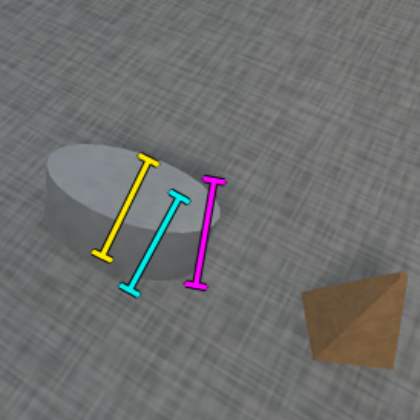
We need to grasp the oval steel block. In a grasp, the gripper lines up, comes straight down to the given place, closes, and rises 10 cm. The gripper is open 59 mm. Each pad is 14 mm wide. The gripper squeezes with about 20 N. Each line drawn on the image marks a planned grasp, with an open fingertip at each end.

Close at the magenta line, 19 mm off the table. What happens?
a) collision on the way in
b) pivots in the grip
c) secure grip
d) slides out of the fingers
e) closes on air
d
